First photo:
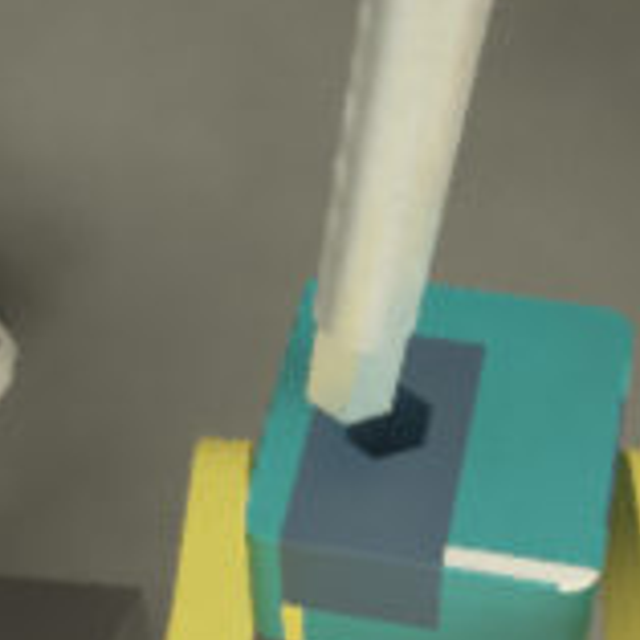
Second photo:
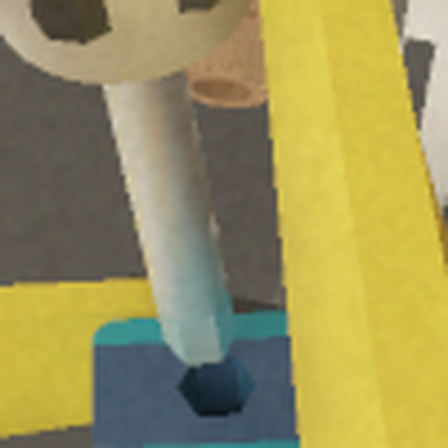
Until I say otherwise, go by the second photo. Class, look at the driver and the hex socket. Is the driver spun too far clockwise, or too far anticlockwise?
anticlockwise

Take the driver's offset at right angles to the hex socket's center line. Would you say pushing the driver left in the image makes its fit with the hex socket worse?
Yes

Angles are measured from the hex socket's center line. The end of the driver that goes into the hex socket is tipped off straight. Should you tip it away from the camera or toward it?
toward

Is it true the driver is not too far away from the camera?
No

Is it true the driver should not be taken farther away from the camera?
Yes

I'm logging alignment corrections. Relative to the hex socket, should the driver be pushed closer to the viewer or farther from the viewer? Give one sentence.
It should be pushed closer to the viewer.

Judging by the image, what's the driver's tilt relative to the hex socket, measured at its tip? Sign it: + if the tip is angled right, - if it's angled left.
2°

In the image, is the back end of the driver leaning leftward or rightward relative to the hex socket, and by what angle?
Leftward, 2°
